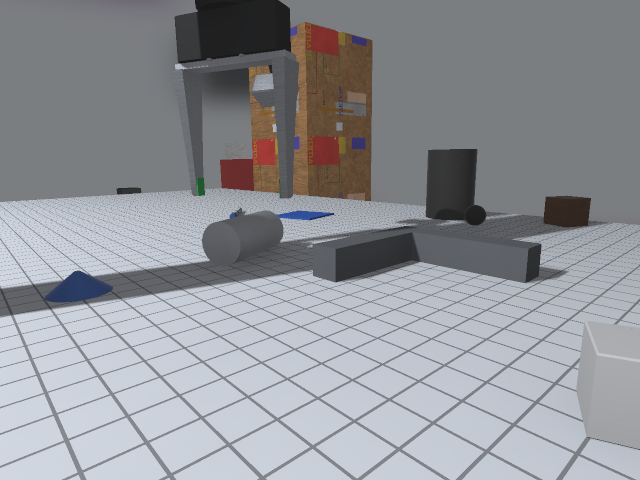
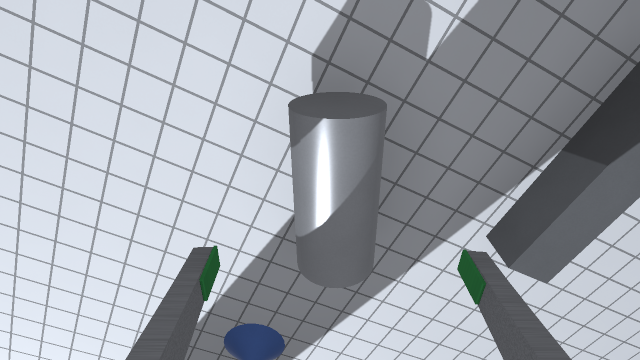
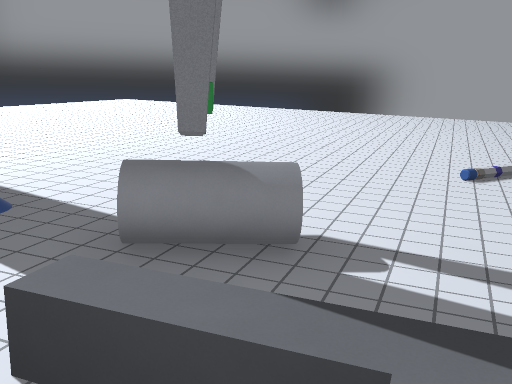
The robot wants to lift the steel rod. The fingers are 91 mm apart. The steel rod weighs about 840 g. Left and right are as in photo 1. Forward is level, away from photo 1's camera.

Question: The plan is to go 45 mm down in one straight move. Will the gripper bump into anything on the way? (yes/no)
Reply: no
